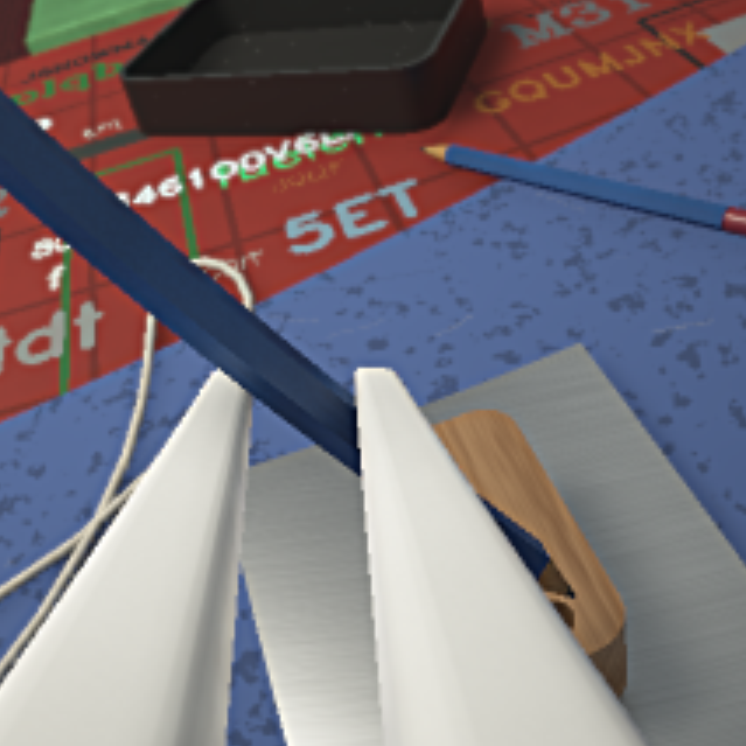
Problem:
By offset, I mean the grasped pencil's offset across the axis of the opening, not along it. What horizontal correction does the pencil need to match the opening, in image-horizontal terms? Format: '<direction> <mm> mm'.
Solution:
left 4 mm

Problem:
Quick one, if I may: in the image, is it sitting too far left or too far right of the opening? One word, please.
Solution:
right

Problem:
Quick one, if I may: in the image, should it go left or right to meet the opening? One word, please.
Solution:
left

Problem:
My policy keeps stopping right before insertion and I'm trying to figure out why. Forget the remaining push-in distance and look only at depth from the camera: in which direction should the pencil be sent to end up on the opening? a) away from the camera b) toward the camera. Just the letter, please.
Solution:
a

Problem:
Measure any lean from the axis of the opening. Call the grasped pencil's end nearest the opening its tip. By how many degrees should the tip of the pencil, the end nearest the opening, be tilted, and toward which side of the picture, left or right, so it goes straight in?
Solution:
27.5° to the left

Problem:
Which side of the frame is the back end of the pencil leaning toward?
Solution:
Left
